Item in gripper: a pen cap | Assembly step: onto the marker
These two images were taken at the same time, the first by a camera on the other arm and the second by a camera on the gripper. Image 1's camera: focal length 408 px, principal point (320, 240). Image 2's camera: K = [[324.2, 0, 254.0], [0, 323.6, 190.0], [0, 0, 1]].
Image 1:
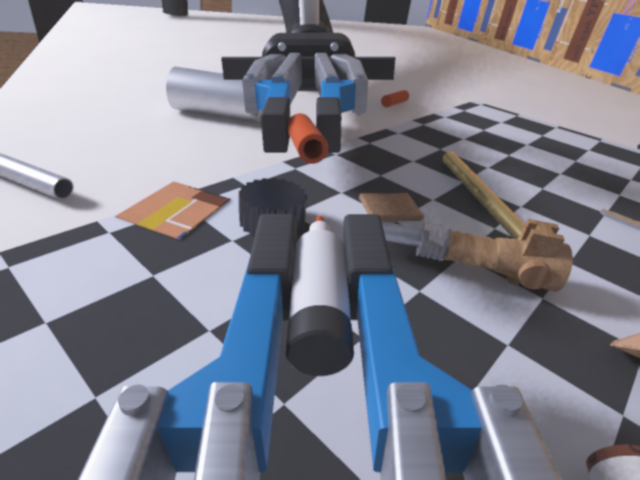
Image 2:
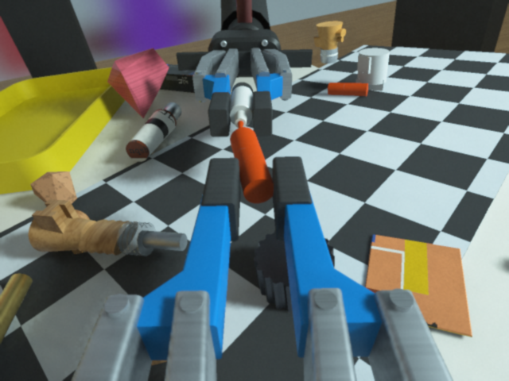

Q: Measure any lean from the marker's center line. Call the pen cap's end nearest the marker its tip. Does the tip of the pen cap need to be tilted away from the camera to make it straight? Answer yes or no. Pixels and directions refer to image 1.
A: yes

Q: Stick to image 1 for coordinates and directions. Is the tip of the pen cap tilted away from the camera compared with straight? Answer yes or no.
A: no

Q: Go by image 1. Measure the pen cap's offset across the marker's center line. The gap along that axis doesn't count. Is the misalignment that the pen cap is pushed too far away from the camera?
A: No

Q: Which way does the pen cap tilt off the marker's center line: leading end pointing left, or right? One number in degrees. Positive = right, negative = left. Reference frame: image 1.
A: 10

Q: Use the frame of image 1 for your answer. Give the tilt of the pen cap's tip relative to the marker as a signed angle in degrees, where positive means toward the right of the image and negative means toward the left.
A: +10°

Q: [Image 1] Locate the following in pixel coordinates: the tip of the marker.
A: (319, 218)

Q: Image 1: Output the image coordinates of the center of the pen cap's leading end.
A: (313, 149)

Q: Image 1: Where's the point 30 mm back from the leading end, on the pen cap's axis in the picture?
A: (301, 128)

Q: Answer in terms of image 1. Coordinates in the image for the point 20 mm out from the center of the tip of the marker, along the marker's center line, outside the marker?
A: (319, 188)

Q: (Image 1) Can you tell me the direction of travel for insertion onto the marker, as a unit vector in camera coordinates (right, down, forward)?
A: [0.00, 0.56, -0.83]

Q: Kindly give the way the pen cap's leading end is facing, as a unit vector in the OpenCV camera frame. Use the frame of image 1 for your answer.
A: [0.18, 0.48, -0.86]

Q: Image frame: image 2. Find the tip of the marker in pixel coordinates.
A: (240, 129)

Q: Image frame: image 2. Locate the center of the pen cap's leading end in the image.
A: (242, 138)

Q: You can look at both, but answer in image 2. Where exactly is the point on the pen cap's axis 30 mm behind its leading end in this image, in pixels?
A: (257, 183)

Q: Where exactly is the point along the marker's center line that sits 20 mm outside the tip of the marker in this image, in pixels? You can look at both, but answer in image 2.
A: (239, 148)

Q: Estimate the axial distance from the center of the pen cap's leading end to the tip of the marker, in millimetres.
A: 30.2 mm

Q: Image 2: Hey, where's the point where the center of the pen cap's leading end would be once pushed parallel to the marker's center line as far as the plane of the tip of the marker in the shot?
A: (244, 109)

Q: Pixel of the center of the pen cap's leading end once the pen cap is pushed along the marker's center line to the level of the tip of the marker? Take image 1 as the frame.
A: (311, 188)

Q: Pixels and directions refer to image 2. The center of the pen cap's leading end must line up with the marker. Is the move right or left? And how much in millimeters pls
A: left, 1.5 mm

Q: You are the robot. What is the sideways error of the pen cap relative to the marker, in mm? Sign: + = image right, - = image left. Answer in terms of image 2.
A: +1.5 mm
